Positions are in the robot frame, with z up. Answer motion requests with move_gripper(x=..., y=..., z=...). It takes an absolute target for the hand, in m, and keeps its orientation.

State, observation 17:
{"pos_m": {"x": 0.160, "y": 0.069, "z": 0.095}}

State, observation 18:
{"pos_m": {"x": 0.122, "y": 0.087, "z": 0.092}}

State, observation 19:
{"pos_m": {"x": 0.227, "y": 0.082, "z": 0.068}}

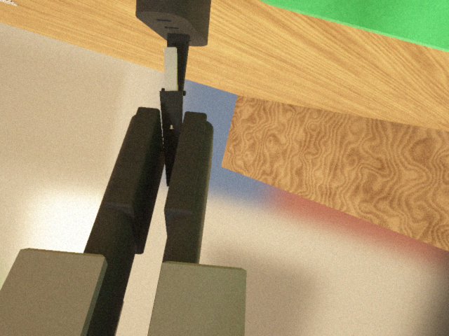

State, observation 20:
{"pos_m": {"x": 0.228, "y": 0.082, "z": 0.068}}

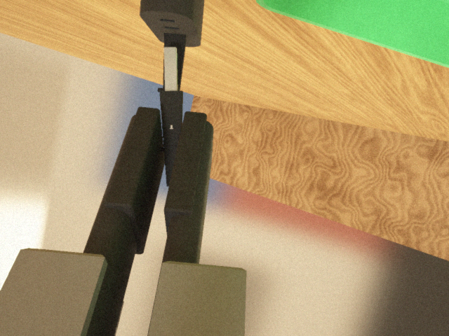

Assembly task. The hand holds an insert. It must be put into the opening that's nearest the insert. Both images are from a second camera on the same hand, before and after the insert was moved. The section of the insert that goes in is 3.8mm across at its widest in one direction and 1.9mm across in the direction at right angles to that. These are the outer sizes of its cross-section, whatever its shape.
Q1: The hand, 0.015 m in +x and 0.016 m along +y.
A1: move_gripper(x=0.243, y=0.098, z=0.068)

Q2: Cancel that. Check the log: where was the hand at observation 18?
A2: {"x": 0.122, "y": 0.087, "z": 0.092}

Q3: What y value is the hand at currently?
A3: 0.082 m
